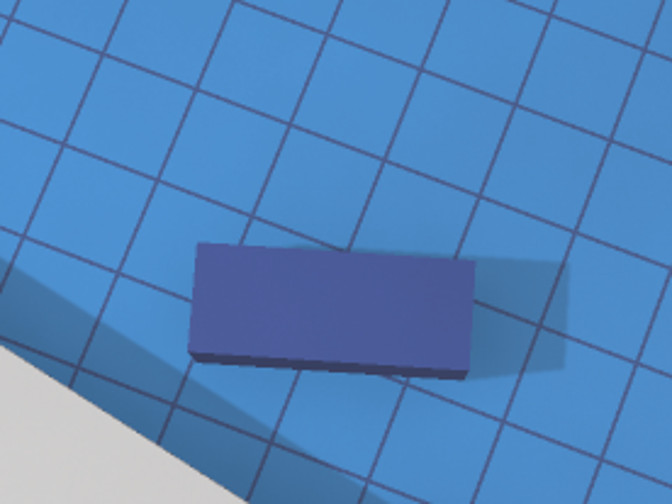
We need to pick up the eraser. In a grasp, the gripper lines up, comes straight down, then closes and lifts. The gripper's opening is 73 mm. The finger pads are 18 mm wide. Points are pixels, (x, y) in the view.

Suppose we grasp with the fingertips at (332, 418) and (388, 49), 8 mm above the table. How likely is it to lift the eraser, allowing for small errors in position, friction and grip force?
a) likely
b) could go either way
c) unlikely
a
